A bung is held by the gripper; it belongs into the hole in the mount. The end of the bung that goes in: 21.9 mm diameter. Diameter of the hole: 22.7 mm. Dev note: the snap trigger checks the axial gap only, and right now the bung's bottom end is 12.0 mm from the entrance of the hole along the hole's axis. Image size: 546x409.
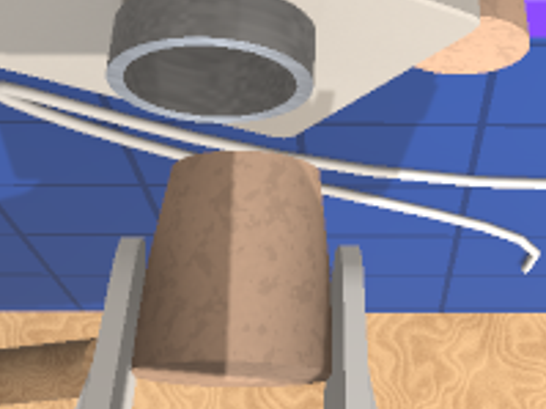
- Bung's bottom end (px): (246, 172)
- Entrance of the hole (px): (210, 83)
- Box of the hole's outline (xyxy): [123, 45, 296, 116]
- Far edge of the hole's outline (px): (209, 116)
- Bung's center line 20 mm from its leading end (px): (233, 344)
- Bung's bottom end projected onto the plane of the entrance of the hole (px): (252, 82)
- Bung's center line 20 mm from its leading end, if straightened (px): (233, 342)
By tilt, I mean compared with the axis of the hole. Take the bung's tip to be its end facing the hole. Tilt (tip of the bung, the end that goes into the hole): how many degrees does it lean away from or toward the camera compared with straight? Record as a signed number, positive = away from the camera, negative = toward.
-4°
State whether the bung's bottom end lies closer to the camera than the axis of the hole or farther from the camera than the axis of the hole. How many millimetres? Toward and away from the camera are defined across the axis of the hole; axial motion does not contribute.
Closer, 1.0 mm
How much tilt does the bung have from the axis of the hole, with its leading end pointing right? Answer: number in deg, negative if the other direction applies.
0
